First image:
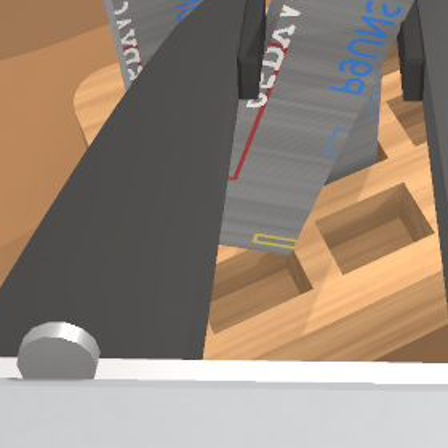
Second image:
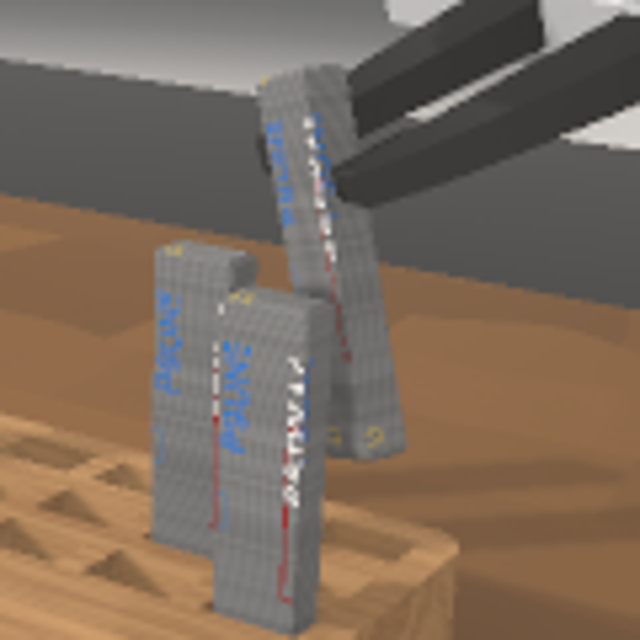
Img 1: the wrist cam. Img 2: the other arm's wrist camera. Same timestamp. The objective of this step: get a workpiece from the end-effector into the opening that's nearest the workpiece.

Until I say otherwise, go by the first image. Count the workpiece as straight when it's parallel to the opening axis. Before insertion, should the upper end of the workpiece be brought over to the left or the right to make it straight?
left
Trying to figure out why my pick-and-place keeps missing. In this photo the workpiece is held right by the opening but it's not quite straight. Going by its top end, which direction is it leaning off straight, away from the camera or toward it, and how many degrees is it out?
Away from the camera, 2°
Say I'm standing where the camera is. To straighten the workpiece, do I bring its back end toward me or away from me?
Toward
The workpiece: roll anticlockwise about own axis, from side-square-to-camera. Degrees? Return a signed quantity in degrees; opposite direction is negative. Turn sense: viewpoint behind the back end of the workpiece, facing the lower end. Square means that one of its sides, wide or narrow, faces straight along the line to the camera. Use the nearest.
16
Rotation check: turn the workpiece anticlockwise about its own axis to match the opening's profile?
yes
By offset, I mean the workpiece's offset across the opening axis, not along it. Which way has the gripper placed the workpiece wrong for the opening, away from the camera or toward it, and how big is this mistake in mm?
Away from the camera, 1 mm.
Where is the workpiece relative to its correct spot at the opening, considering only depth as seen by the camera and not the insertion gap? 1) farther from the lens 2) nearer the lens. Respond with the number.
1
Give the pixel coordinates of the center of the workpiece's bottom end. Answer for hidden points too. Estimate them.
[243, 229]
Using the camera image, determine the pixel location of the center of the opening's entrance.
[250, 282]
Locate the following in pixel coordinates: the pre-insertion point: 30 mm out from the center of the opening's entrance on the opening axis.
[239, 185]
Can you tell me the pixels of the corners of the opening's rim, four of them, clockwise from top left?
[188, 276], [285, 233], [313, 288], [214, 334]
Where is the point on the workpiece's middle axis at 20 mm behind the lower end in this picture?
[276, 150]
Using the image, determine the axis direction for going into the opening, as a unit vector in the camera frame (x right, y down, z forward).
[0.00, 0.66, 0.75]
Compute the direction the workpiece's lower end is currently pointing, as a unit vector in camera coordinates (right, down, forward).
[-0.28, 0.70, 0.66]
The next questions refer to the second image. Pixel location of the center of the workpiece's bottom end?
[365, 455]
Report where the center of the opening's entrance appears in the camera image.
[362, 540]
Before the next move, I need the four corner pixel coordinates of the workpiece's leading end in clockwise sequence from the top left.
[330, 457], [359, 449], [401, 453], [372, 462]
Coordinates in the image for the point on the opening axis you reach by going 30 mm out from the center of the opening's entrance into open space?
[374, 371]
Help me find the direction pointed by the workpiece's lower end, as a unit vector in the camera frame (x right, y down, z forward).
[0.17, 0.95, 0.26]
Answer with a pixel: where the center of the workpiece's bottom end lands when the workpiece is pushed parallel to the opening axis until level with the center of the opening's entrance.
[359, 542]
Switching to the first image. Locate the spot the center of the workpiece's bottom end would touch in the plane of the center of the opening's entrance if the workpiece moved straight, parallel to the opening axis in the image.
[248, 276]
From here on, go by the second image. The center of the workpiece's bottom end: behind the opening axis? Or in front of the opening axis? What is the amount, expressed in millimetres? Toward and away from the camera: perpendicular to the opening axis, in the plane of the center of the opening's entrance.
1 mm in front
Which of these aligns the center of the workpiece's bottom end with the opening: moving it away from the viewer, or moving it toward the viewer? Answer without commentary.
away
